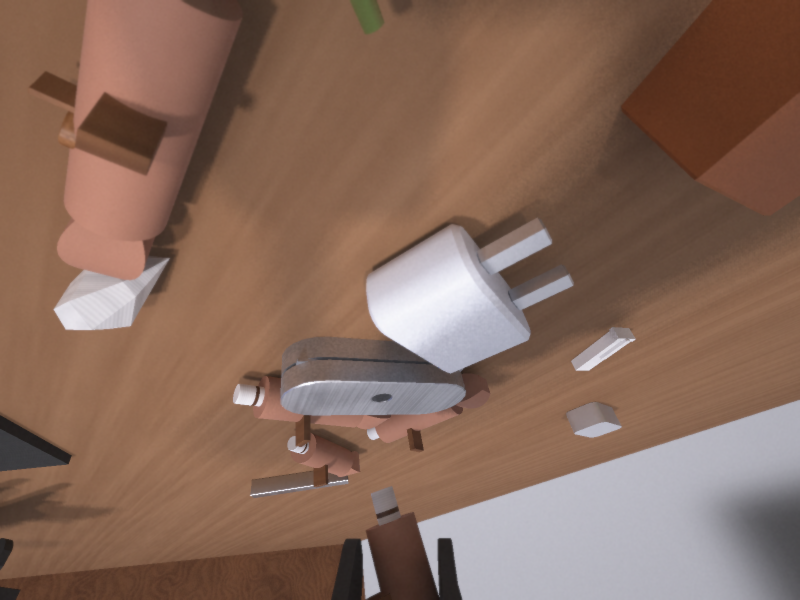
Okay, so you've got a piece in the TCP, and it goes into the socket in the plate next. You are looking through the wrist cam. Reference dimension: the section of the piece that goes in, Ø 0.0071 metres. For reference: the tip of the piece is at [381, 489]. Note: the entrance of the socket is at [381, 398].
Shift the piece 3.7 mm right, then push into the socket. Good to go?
Not yet. Tilt the piece's back end 9.6° left and 10.1° toward the camera, pivoting on its tip. Then make that move, and slide it straight in.
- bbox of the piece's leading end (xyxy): [370, 485, 392, 493]
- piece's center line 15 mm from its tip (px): [396, 543]
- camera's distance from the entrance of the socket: 14.0 cm
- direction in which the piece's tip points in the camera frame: [-0.31, -0.85, 0.43]
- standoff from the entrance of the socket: 29.8 mm
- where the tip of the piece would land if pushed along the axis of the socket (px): [371, 400]
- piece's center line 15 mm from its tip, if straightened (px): [387, 545]
